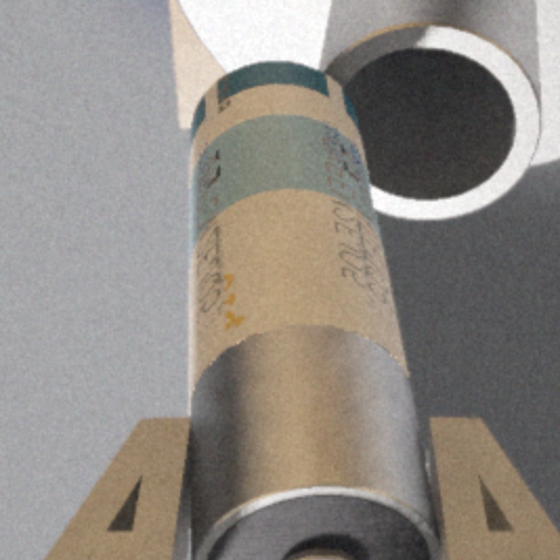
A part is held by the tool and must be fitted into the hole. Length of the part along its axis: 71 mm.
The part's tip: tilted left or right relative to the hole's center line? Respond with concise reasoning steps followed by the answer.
Tip at [274, 133]
50 mm back along its center line: [301, 408]
If it were straight, that would be at [208, 425]
The difference has a component of 90.2 px right
At about 10.48 px/mm, that's 90.2 / 10.48 = 8.6 mm
Its back end leans asin(8.6 / 50) = 10° that way, so its tip points left
Answer: left
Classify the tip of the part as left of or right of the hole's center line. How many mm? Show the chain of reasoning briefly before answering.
Tip at [274, 133], hole at [424, 127]
Gap along the axis ≈ 1.9 mm
Pushed straight in, it lands at [276, 125]
Its miss has a component of 147.0 px left
Scale that way ≈ 7.99 px/mm
Offset = 147.0 / 7.99 = 18.4 mm
Answer: left, 18.4 mm
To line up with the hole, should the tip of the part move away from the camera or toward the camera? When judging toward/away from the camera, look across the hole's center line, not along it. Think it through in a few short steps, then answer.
Tip at [274, 133], hole at [424, 127]
Gap along the axis ≈ 1.9 mm
Pushed straight in, it lands at [276, 125]
Its miss has a component of 19.3 px away from the camera
Scale that way ≈ 6.74 px/mm
Offset = 19.3 / 6.74 = 2.9 mm
Answer: toward
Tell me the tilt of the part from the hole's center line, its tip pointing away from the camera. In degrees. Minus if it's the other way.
4
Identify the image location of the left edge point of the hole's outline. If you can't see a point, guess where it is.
[334, 114]
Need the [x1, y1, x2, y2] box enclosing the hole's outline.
[334, 47, 516, 201]
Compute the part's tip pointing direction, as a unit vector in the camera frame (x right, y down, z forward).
[-0.07, -0.64, 0.76]
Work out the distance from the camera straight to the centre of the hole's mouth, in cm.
16.0 cm
